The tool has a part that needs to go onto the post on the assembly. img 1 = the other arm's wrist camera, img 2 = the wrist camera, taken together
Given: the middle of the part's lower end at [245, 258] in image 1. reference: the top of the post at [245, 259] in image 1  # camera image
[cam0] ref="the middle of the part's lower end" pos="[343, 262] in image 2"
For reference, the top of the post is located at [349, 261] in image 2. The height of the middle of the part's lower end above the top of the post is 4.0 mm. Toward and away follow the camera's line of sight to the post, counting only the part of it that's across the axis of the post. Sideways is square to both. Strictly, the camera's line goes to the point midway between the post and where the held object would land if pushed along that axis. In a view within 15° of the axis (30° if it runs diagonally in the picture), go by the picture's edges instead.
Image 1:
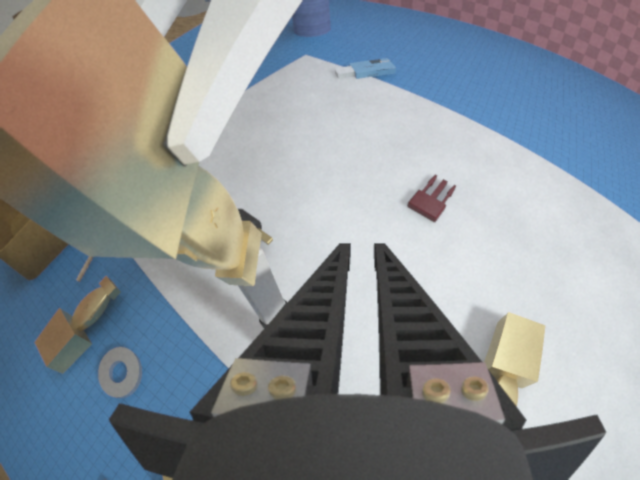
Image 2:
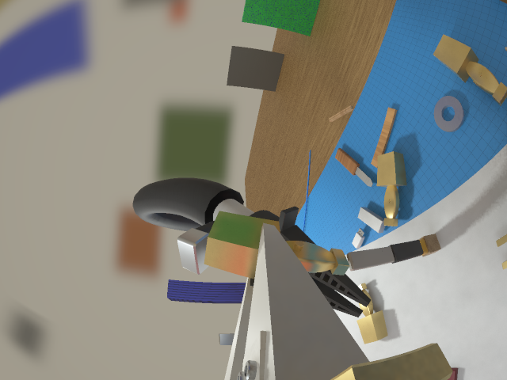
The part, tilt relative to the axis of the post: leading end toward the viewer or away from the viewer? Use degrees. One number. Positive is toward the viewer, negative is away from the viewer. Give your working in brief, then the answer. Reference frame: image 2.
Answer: If it were straight, the part would be seen about 54° from end-on
It's seen about 58° from end-on
Its back end leans 58 - 54 = 4° away from the viewer, so its leading end points toward the viewer
Final answer: 4

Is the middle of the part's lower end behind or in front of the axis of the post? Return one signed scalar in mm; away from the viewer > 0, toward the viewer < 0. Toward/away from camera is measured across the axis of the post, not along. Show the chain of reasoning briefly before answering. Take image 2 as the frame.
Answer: Image 2: leading end at [343, 262], post at [349, 261]
Image 1: leading end at [245, 258], post at [245, 259]
Let g be the gap along the axis, d the offset away from image 2's camera, and s the offset downward in image 2
s ≈ -0.3 mm
In image 2 it looks 4.6 mm out along the axis: 0.79 g + 0.61 d = 4.6
In image 1 it looks 0.3 mm out along the axis: 0.56 g - 0.81 d + 0.15 s = 0.3
Solving: g = 4.0 mm, d = 2.3 mm
Final answer: 2.3

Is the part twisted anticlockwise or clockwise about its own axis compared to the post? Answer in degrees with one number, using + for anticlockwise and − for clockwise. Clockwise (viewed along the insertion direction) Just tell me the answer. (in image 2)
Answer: 30
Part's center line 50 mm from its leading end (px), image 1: [160, 187]
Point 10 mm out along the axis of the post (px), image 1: [237, 244]
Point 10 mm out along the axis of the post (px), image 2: [338, 263]
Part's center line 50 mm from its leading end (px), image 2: [280, 252]
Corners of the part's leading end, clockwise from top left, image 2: [342, 249], [350, 266], [343, 275], [336, 258]
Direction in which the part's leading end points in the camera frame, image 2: [0.97, 0.24, 0.04]
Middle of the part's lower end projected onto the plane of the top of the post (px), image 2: [347, 261]
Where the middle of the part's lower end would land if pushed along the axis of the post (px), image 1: [248, 264]
